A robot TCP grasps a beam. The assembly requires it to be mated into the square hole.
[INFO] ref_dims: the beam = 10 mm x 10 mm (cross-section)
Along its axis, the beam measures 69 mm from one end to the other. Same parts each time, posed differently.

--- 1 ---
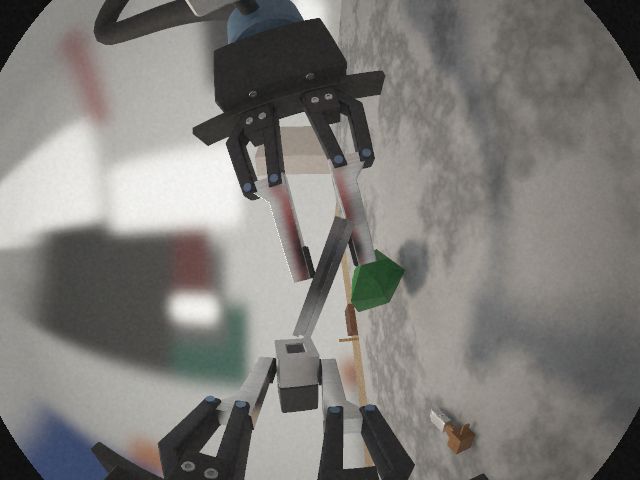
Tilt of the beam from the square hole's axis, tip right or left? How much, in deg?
left, 17 degrees

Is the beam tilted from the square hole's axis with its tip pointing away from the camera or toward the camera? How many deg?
away, 9 degrees

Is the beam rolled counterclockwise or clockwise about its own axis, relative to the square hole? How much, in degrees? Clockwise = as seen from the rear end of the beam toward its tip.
clockwise, 18 degrees

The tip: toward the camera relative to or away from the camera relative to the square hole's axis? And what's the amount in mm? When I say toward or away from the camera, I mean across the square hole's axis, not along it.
toward, 2.0 mm
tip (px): (302, 333)
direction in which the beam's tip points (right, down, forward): [-0.32, 0.93, 0.19]
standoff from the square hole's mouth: 11.1 mm

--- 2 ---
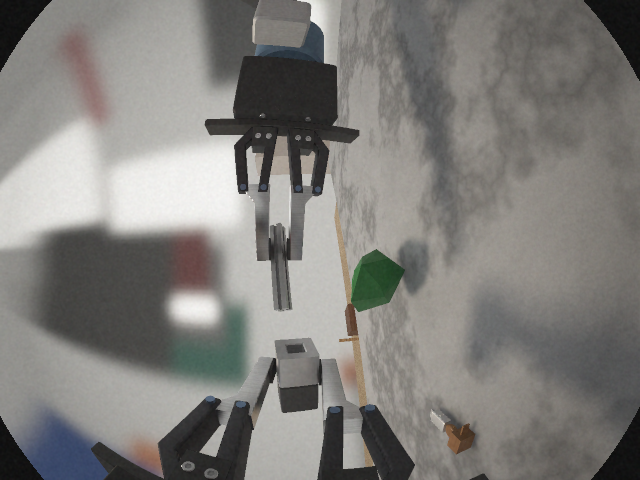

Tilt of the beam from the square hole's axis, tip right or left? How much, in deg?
right, 5 degrees

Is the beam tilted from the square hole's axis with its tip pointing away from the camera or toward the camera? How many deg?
toward, 31 degrees

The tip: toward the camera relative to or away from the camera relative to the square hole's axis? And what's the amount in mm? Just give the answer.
away, 30.8 mm
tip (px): (283, 310)
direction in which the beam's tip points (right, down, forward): [0.13, 0.88, -0.45]
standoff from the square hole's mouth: 13.5 mm

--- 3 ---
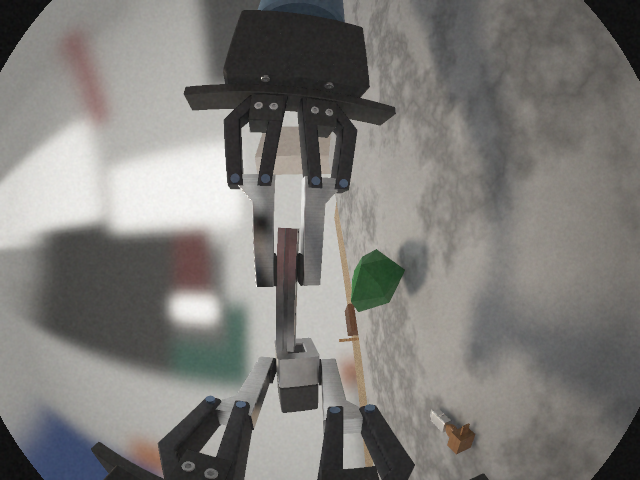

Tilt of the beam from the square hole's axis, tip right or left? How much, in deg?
left, 2 degrees

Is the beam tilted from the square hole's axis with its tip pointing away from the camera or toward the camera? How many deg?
0 degrees

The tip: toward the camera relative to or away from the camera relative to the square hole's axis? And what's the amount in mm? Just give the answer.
toward, 2.6 mm
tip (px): (286, 346)
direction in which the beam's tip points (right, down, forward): [-0.05, 1.00, 0.07]
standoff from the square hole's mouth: 2.3 mm

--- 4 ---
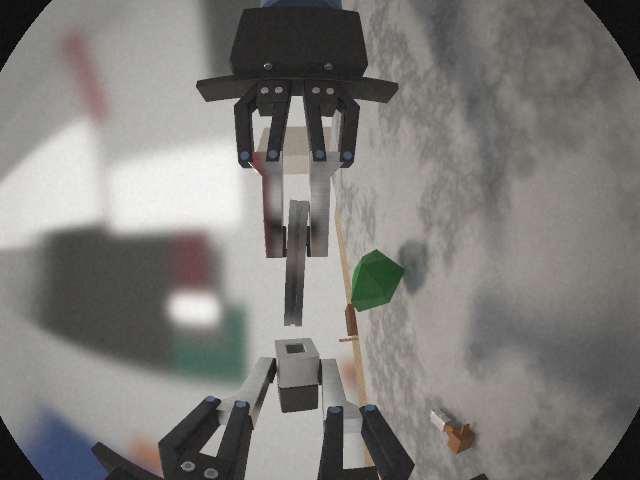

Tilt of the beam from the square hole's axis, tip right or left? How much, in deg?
left, 3 degrees

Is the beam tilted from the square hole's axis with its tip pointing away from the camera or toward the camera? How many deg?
0 degrees

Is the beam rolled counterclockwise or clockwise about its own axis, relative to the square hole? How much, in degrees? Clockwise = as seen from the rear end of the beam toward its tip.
clockwise, 7 degrees

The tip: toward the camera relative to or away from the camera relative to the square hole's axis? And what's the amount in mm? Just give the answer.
away, 0.4 mm
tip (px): (292, 322)
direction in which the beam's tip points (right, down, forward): [-0.06, 1.00, 0.06]
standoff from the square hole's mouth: 16.9 mm

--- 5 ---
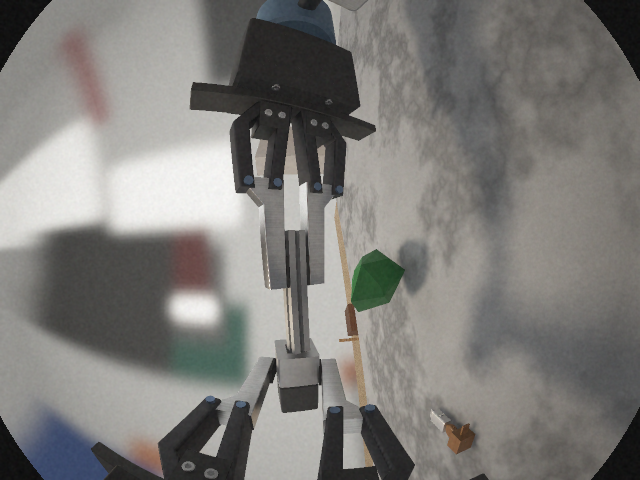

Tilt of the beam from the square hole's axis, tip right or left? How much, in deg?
right, 3 degrees

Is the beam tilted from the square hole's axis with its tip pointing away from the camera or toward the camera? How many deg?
toward, 5 degrees

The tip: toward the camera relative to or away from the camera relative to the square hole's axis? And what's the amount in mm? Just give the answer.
toward, 3.6 mm
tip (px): (298, 349)
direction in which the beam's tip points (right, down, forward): [0.04, 1.00, -0.01]
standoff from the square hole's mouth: 1.0 mm

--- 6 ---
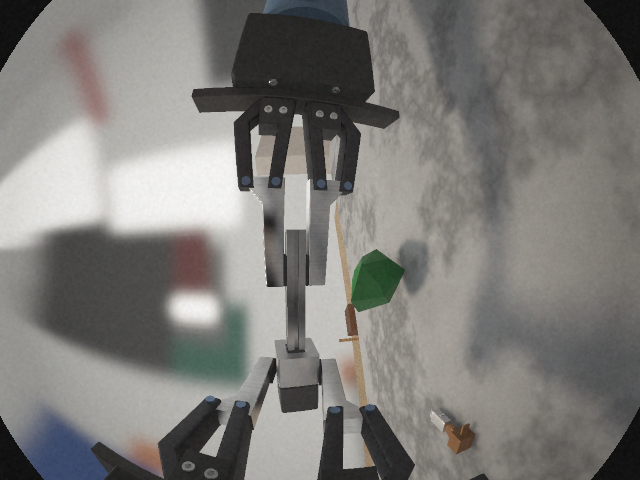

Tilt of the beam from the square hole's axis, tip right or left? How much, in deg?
0 degrees

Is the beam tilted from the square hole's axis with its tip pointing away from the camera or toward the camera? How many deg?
0 degrees

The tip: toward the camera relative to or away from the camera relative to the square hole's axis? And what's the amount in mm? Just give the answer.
0.0 mm
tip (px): (295, 345)
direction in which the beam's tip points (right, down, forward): [-0.02, 1.00, 0.07]
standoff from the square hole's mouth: 1.6 mm

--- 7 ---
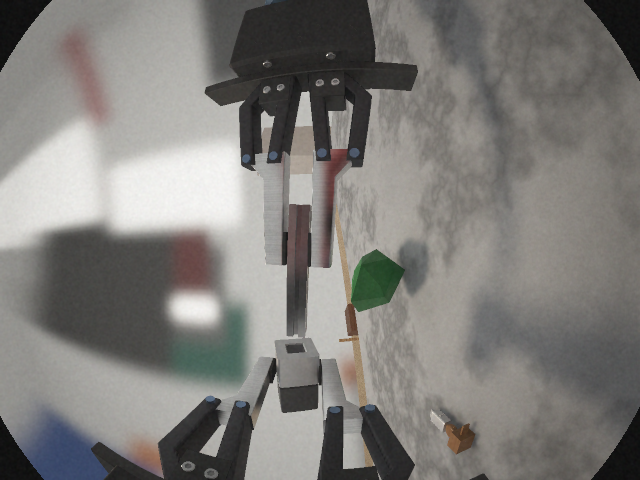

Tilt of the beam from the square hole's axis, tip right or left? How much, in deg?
left, 2 degrees

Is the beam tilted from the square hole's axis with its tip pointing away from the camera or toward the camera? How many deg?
away, 3 degrees

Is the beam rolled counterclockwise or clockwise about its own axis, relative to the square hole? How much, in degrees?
clockwise, 18 degrees

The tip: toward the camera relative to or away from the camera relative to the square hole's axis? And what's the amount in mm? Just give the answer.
toward, 6.5 mm
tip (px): (296, 332)
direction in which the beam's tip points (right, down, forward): [-0.05, 0.99, 0.11]
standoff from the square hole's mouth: 13.9 mm

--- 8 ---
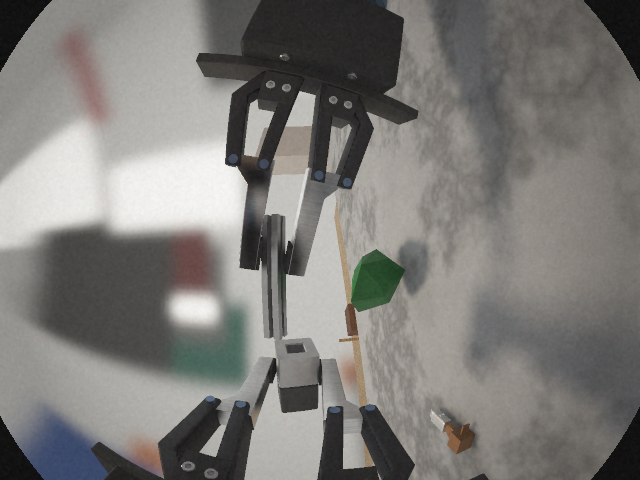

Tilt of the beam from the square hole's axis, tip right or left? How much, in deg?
0 degrees

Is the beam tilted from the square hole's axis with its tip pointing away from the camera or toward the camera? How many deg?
toward, 7 degrees

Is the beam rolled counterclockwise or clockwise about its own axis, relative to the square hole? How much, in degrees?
clockwise, 32 degrees

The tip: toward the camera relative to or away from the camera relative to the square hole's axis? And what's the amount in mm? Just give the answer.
toward, 2.3 mm
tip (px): (275, 336)
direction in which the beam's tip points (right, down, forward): [0.01, 1.00, -0.04]
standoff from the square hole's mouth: 9.5 mm
